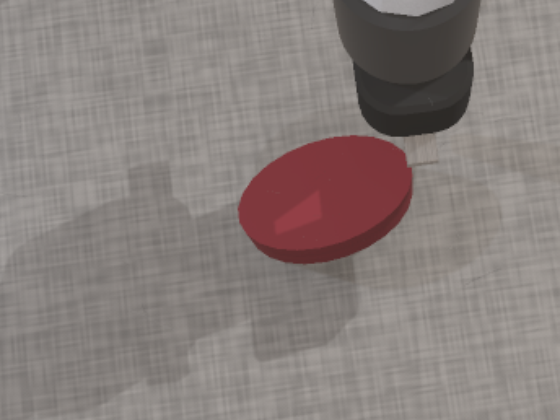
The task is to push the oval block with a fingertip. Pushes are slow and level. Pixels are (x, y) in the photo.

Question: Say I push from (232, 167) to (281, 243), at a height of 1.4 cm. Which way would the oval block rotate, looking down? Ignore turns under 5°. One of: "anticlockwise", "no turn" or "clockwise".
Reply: anticlockwise
